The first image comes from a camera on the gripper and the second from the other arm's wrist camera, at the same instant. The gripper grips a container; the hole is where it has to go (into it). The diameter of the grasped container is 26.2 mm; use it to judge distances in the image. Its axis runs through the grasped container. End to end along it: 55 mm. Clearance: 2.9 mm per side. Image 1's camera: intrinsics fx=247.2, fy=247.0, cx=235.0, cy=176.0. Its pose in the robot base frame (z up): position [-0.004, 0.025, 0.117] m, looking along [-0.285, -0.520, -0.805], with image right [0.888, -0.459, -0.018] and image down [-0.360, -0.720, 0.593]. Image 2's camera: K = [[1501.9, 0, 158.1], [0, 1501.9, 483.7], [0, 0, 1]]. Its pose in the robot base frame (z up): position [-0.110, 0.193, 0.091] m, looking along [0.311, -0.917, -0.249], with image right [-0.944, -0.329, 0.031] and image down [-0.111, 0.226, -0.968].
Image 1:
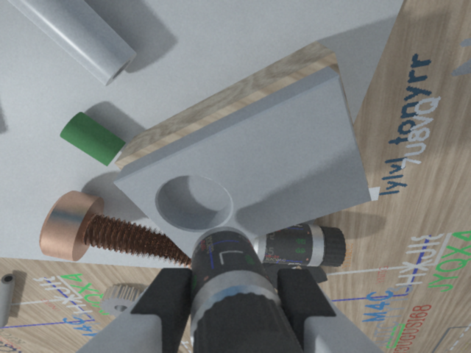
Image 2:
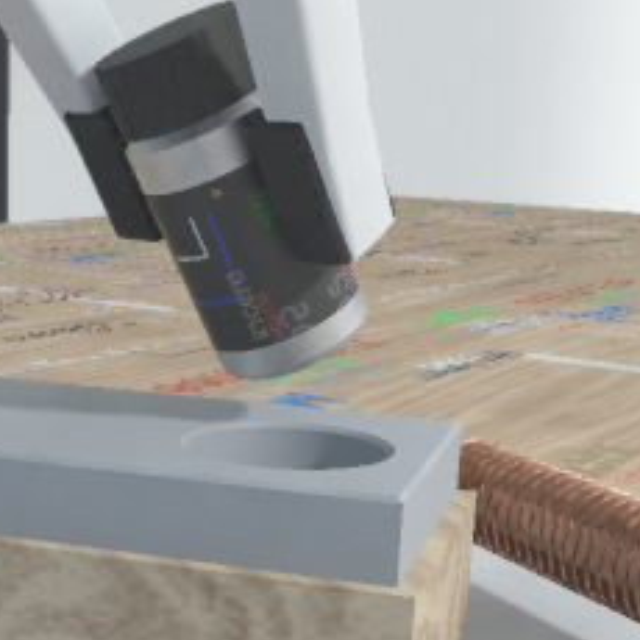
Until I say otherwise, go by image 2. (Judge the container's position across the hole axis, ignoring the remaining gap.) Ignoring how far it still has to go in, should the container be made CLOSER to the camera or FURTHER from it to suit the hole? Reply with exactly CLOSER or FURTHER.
CLOSER

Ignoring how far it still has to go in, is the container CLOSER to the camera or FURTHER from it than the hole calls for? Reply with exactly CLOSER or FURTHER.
FURTHER

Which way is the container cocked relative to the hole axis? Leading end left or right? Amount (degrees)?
right, 24.6°

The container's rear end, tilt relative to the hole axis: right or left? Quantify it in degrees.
left, 24.6°

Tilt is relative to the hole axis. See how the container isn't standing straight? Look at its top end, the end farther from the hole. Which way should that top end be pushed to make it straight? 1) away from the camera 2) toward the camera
1

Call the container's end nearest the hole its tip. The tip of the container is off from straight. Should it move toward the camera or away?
toward
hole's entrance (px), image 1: (194, 206)
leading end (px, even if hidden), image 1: (222, 253)
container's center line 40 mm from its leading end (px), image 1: (239, 324)
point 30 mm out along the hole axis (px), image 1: (180, 268)
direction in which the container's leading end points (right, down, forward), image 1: [-0.17, -0.19, 0.97]
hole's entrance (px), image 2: (287, 443)
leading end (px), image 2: (298, 346)
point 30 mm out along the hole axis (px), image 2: (297, 252)
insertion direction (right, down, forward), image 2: [-0.03, 0.97, 0.25]
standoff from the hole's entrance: 12.4 mm
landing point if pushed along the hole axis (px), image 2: (294, 418)
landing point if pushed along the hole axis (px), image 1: (223, 231)
